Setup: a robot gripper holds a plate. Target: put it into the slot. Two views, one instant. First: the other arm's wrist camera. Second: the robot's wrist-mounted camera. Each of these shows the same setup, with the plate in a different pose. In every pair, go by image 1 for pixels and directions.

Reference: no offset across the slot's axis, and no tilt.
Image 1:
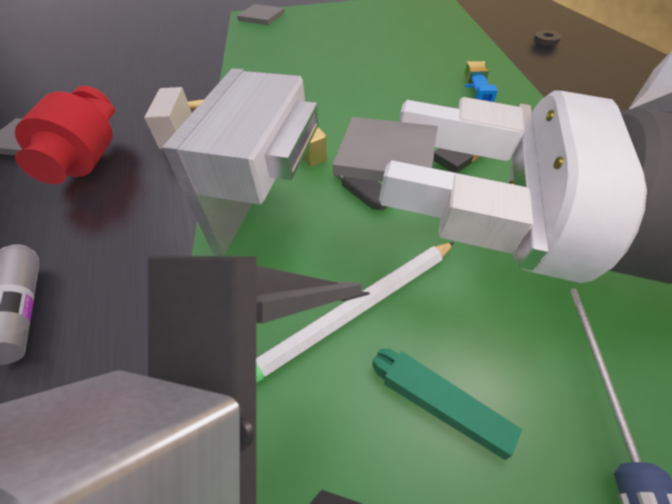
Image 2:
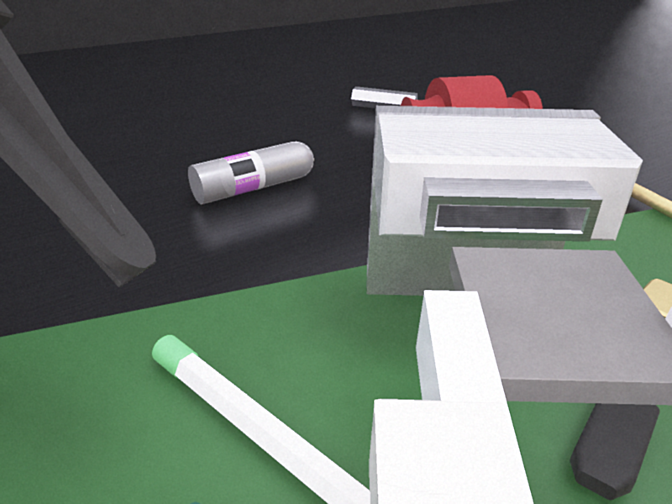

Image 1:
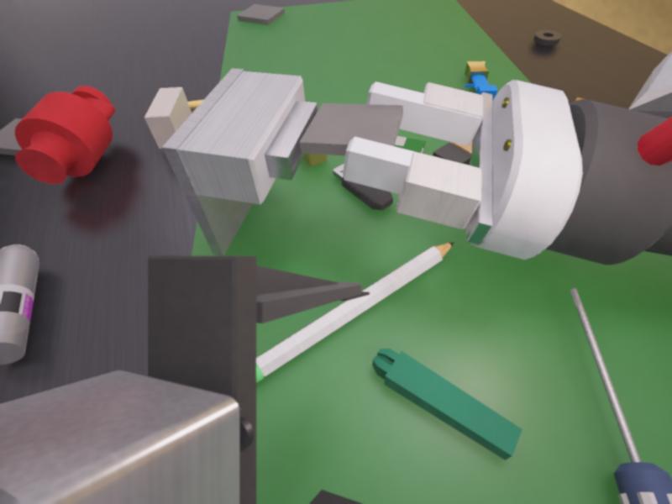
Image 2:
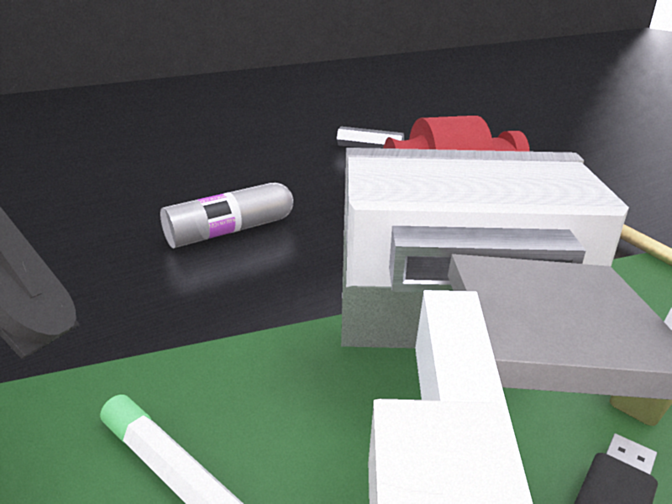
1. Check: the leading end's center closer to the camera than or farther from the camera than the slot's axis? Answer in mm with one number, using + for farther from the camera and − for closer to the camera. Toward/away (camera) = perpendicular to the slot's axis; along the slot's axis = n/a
8
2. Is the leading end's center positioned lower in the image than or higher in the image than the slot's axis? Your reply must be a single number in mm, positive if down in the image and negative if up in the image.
-7
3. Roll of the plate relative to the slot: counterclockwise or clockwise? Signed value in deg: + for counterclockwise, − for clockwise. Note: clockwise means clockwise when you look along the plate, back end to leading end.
-3.4

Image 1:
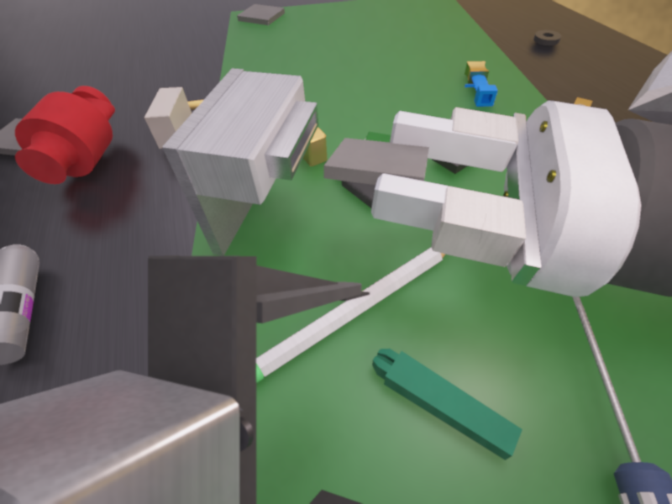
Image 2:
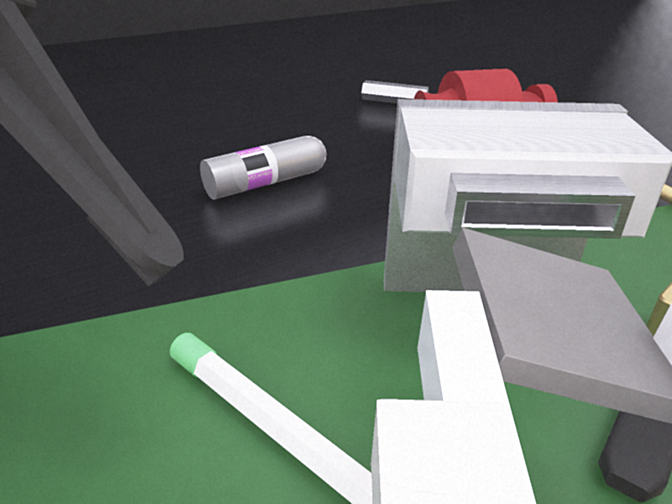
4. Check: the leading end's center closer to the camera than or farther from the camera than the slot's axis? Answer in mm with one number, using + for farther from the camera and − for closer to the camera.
-4
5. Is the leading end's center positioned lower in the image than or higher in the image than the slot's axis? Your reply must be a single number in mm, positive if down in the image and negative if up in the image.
6
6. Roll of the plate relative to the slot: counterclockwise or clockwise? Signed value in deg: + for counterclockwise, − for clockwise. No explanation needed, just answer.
-16.7

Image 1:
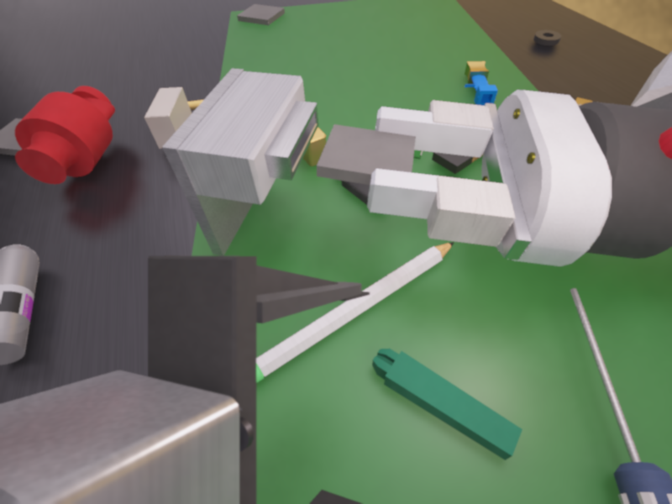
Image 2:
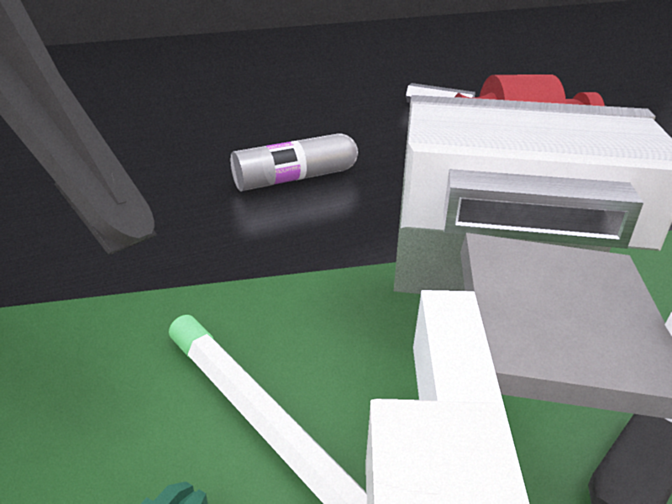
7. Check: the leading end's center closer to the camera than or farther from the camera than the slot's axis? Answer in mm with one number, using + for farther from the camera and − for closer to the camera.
3
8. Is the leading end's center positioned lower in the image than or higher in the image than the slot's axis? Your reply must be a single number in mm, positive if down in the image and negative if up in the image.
3
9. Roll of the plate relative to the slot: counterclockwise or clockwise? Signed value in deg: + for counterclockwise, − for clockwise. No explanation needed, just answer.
-5.1
